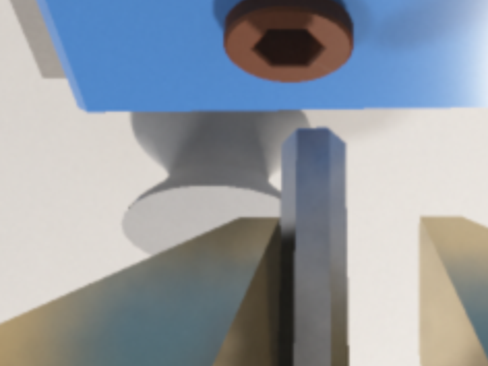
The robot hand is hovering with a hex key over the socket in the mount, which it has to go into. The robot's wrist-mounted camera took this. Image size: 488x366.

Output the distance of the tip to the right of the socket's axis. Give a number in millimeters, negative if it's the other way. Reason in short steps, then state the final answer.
Tip at (313, 140), socket at (288, 48)
Gap along the axis ≈ 7.6 mm
Pushed straight in, it lands at (314, 85)
Its miss has a component of 26.0 px to the right
Scale that way ≈ 8.58 px/mm
Offset = 26.0 / 8.58 = 3.0 mm
=> 3.0
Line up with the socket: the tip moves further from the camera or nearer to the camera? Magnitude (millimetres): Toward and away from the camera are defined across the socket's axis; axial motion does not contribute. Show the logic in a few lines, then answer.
Tip at (313, 140), socket at (288, 48)
Gap along the axis ≈ 7.6 mm
Pushed straight in, it lands at (314, 85)
Its miss has a component of 36.5 px further from the camera
Scale that way ≈ 4.85 px/mm
Offset = 36.5 / 4.85 = 7.5 mm
=> nearer, 7.5 mm
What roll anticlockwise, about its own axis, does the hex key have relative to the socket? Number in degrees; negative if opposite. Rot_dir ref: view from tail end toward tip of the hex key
0
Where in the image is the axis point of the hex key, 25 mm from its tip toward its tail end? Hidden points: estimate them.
(313, 344)
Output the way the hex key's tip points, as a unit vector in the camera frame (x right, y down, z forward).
[-0.01, -0.85, 0.52]
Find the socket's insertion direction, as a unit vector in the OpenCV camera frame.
[0.00, -0.86, 0.51]
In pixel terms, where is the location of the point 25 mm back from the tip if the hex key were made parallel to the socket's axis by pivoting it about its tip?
(312, 345)
